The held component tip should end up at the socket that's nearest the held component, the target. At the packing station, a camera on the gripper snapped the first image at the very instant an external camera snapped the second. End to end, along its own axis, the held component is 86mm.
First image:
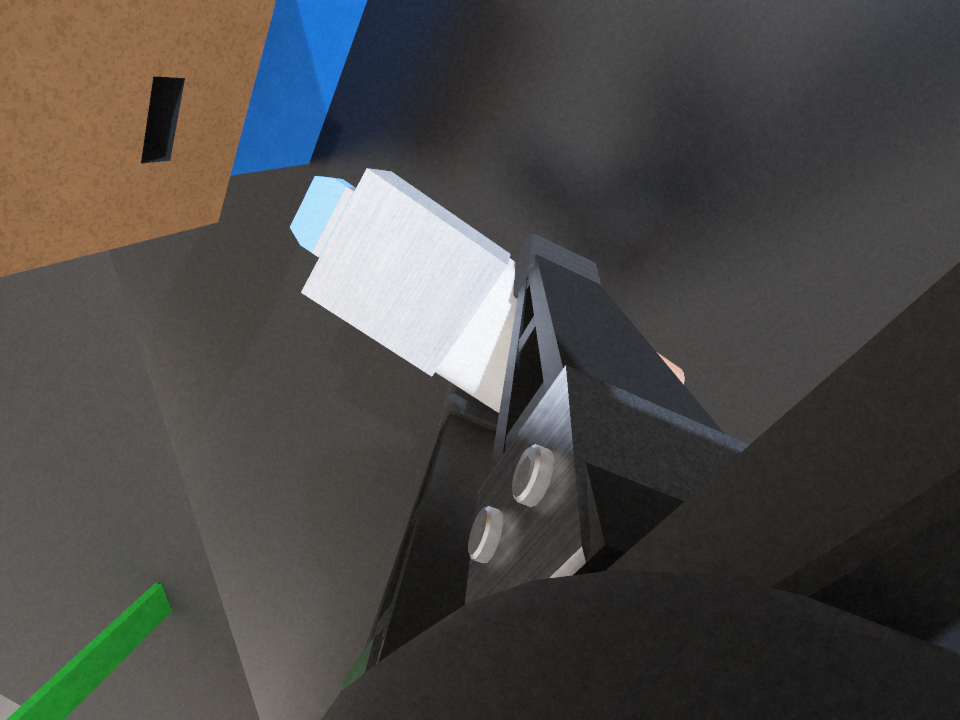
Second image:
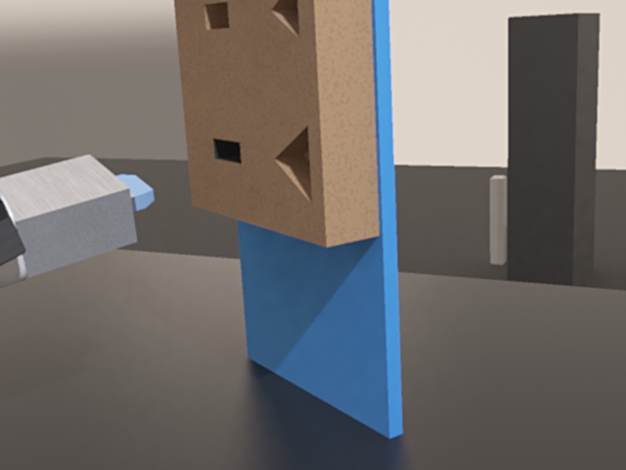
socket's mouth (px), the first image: [162, 121]
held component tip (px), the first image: [305, 201]
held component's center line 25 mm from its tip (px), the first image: [407, 269]
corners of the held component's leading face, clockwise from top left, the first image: [315, 175], [322, 176], [297, 225], [289, 227]
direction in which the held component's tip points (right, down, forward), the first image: [-0.83, -0.55, -0.12]
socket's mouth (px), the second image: [227, 150]
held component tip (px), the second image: [144, 187]
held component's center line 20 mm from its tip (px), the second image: [80, 206]
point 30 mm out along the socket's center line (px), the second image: [137, 162]
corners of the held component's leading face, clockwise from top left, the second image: [135, 175], [152, 189], [154, 200], [136, 185]
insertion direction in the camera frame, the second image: [0.83, -0.17, 0.54]
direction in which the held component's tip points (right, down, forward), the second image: [0.81, -0.30, 0.50]
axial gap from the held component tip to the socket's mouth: 29 mm
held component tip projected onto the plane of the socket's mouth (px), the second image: [230, 174]
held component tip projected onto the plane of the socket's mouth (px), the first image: [195, 117]

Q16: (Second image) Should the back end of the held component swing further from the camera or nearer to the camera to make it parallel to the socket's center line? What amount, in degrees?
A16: 1° nearer

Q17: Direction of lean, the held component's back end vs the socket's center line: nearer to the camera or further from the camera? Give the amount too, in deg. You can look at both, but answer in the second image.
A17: 1° further

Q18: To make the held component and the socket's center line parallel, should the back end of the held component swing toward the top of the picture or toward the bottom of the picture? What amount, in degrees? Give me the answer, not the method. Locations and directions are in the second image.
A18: 8° up

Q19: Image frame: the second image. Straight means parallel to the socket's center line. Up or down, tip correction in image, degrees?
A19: Down 8°

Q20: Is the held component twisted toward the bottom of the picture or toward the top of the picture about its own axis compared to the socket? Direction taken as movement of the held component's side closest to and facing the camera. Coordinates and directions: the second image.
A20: down

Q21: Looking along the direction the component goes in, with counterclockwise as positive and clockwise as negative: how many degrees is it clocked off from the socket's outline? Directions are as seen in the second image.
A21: -15°

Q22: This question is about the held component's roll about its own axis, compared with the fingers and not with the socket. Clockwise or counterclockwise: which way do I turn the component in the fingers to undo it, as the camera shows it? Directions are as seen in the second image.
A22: counterclockwise

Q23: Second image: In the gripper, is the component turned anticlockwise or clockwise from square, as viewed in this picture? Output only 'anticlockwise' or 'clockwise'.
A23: clockwise

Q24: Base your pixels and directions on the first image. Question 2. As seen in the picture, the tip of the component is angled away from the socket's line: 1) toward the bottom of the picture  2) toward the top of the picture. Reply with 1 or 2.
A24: 1

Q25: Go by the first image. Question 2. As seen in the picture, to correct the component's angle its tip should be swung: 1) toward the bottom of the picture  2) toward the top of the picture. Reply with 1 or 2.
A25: 2

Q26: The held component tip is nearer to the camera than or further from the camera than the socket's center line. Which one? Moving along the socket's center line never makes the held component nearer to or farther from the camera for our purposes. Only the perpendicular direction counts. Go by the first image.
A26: further

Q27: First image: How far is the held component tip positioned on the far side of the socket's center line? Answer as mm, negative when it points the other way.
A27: 6

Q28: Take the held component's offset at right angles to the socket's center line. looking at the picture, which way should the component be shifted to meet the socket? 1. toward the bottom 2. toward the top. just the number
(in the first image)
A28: 1

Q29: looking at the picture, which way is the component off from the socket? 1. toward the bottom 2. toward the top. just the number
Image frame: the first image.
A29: 2
